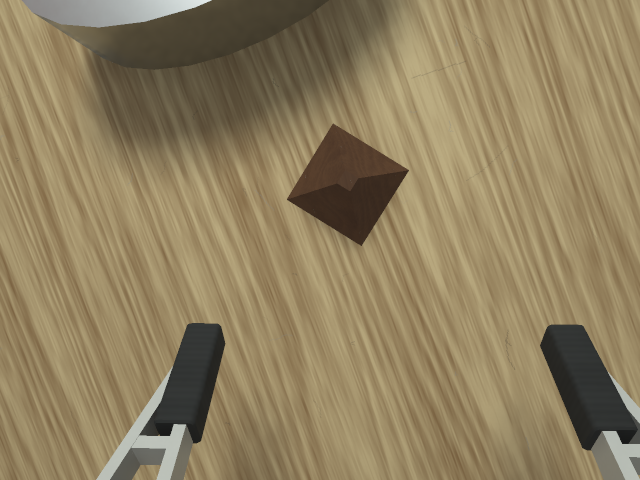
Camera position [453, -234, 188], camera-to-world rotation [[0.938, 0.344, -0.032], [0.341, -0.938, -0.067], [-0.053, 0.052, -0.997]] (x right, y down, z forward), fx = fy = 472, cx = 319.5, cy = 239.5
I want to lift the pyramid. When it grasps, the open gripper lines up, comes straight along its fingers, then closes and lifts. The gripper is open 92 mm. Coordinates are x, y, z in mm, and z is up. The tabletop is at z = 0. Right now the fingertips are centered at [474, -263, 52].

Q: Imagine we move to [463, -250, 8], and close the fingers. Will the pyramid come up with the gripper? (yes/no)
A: no

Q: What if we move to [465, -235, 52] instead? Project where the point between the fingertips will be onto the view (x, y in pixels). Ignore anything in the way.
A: [384, 231]

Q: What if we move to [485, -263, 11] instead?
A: [400, 317]

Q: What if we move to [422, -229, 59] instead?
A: [245, 159]
